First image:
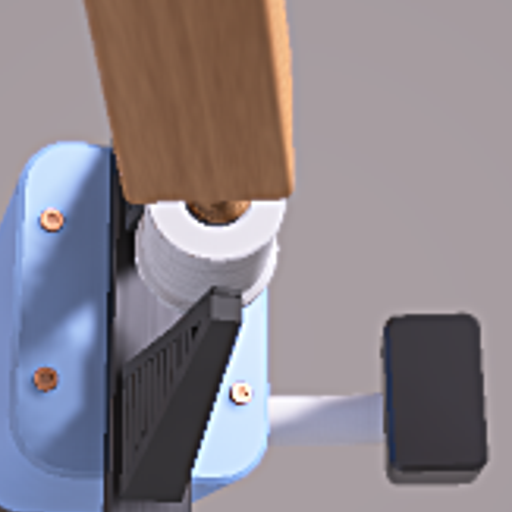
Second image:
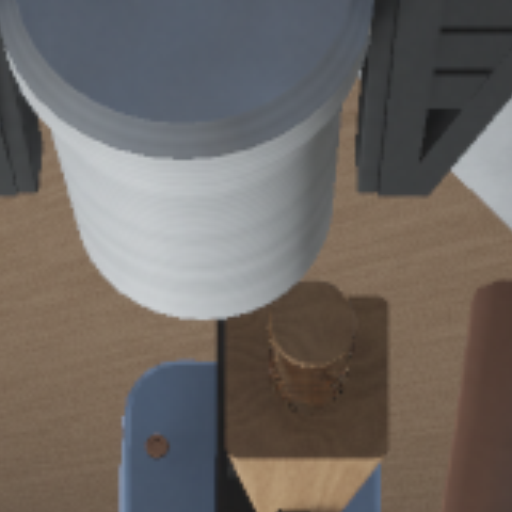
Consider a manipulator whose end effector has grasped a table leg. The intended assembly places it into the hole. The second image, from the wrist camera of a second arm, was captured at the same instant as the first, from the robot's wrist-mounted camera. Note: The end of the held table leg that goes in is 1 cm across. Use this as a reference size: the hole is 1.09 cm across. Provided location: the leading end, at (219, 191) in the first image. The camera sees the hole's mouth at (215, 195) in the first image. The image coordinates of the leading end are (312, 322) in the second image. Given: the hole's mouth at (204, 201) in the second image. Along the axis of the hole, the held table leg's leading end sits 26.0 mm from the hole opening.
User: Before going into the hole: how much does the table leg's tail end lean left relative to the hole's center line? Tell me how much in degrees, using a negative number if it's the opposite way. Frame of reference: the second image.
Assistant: 0

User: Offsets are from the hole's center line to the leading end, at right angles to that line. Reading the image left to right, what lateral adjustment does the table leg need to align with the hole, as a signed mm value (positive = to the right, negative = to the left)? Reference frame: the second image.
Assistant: -11 mm

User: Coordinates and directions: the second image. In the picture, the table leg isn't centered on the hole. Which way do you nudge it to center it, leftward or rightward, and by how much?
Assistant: Leftward, 11 mm

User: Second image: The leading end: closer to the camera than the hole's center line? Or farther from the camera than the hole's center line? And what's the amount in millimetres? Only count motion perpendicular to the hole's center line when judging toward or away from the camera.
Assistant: 1 mm farther

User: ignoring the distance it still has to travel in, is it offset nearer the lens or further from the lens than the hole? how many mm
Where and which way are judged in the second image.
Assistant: further from the lens, 1 mm

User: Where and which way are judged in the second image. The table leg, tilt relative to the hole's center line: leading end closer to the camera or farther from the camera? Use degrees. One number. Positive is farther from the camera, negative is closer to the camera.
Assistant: -8
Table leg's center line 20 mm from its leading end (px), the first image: (209, 128)
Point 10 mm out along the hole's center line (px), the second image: (209, 258)
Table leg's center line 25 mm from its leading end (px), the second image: (306, 385)
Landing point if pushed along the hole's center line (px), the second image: (322, 187)
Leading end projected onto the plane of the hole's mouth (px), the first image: (207, 255)
